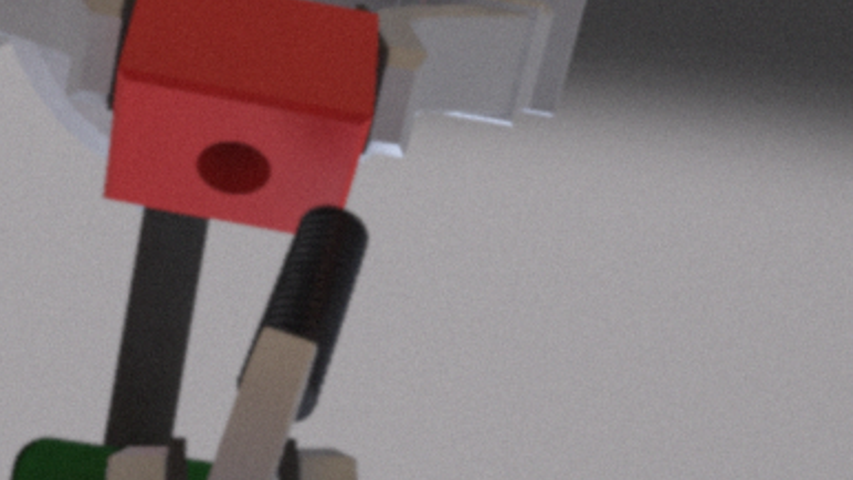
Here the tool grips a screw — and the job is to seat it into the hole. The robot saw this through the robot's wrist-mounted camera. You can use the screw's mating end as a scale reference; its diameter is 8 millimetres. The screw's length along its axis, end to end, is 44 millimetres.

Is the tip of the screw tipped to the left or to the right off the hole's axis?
right

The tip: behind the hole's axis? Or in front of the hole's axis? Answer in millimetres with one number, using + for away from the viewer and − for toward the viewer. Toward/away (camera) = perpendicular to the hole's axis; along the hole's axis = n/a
+1.3

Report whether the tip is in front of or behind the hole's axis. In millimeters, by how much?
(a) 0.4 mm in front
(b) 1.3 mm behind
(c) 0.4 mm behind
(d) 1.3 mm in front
b

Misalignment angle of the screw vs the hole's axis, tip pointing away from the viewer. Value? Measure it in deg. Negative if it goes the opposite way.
+4

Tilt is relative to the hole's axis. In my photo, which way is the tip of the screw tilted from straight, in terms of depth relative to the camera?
Away from the camera
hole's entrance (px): (233, 168)
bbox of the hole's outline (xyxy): [195, 141, 271, 194]
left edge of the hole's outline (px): (196, 163)
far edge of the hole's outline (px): (231, 194)
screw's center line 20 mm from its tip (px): (285, 367)
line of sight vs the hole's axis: 46 degrees
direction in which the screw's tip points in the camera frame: [0.28, -0.58, 0.76]

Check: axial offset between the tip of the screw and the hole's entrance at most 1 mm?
no
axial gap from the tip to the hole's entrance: 6.1 mm
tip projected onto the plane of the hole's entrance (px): (337, 190)
